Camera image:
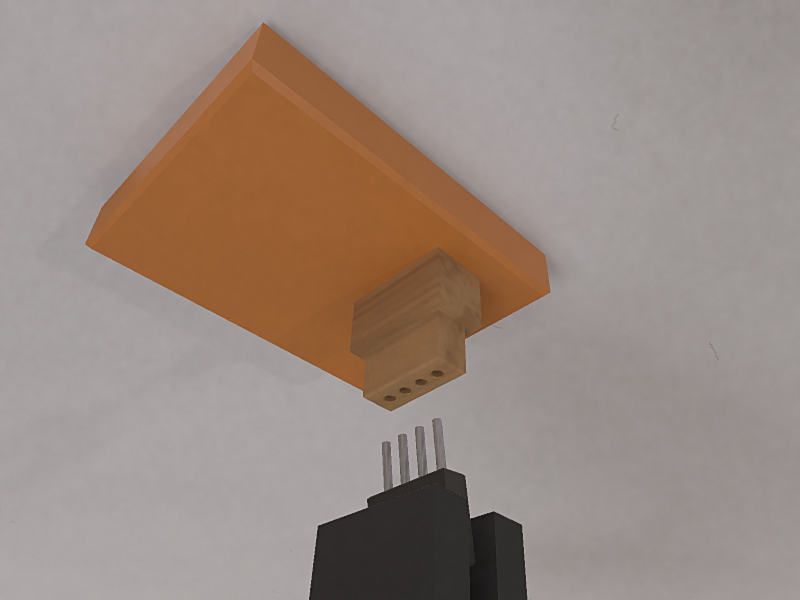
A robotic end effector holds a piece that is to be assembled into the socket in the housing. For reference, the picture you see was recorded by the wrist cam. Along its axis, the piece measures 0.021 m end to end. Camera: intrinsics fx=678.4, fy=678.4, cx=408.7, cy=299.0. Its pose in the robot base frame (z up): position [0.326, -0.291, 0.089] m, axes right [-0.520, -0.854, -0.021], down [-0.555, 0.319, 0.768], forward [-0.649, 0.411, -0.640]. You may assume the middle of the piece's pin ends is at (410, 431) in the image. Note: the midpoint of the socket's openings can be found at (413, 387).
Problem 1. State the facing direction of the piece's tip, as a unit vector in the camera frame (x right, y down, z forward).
[-0.07, -0.82, 0.57]
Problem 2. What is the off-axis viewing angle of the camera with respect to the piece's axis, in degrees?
66°
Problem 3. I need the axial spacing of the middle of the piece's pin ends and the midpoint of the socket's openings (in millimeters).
7.9 mm
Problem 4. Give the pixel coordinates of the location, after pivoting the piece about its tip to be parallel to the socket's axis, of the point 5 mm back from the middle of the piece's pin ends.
(410, 462)
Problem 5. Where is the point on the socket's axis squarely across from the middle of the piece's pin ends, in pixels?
(412, 432)
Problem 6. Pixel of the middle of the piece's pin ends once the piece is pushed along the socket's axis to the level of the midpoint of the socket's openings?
(411, 387)
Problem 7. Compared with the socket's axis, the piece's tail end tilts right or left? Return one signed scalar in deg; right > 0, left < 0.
5
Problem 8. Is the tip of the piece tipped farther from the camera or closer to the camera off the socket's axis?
Closer
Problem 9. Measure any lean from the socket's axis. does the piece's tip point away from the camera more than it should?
no
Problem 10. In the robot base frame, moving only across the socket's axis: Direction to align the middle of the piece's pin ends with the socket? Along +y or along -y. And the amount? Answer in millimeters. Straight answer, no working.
-y, 0.1 mm
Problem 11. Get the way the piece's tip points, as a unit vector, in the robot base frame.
[0.12, 0.03, -0.99]
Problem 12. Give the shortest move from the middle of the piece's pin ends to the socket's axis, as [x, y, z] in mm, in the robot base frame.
[-0.2, -0.1, 0.0]
